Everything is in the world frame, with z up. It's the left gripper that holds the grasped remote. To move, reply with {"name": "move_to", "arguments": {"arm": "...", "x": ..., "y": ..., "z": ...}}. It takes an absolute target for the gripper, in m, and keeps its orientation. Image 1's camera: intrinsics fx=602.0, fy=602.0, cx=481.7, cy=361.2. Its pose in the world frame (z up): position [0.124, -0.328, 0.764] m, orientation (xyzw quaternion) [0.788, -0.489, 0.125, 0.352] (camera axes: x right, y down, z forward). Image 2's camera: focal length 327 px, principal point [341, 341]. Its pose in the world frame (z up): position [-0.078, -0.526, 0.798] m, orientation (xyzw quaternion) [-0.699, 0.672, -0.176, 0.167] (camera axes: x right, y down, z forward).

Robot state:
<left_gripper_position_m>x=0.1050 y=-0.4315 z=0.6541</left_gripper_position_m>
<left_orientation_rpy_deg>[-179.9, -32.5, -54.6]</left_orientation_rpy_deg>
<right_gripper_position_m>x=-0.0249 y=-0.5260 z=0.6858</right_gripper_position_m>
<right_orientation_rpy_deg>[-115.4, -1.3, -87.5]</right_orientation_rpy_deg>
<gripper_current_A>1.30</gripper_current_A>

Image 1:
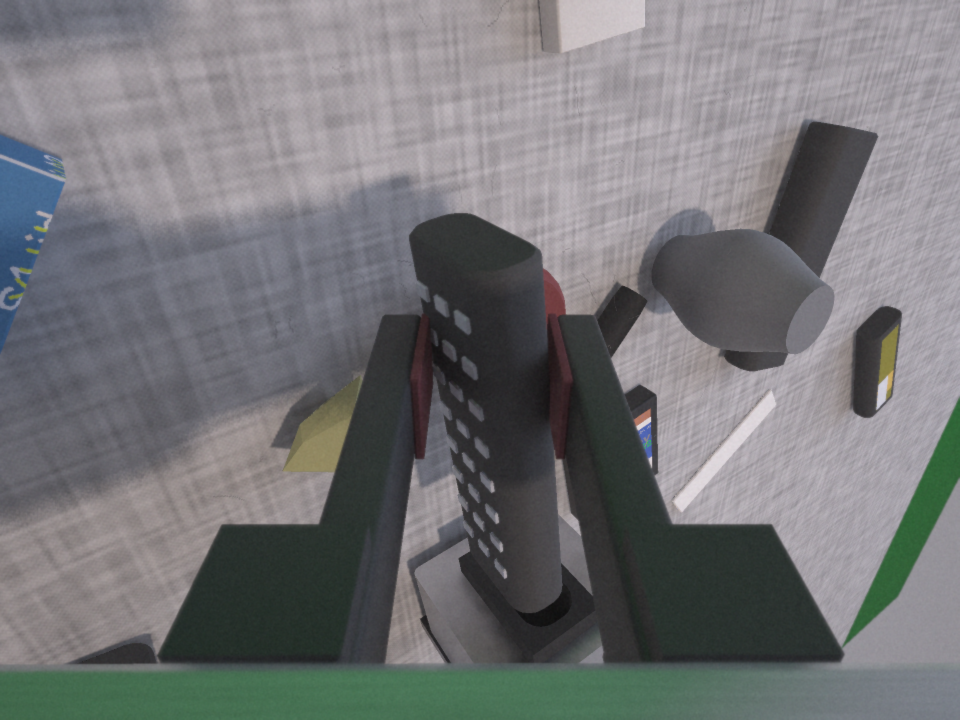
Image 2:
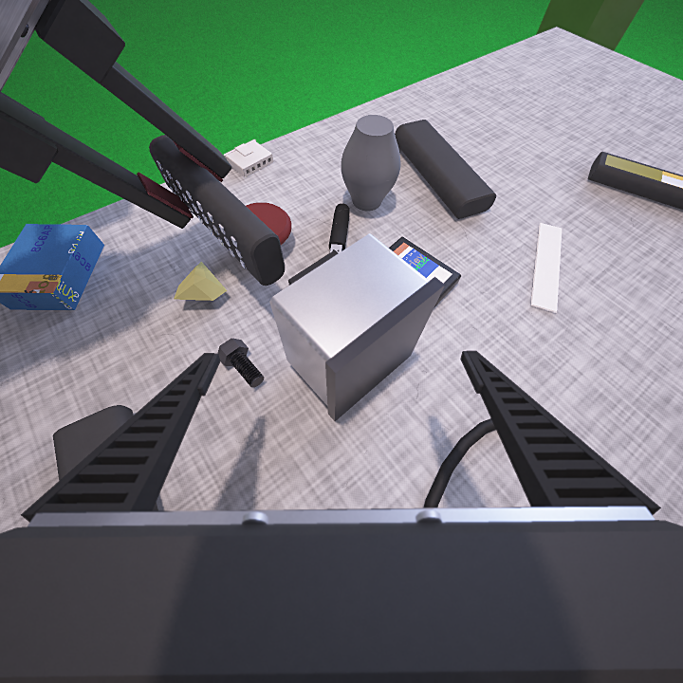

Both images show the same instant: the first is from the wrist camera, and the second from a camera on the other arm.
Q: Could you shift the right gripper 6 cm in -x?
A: {"name": "move_to", "arguments": {"arm": "right", "x": -0.0849, "y": -0.5260, "z": 0.6858}}
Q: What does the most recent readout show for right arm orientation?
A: [-115.4, -1.3, -87.5]
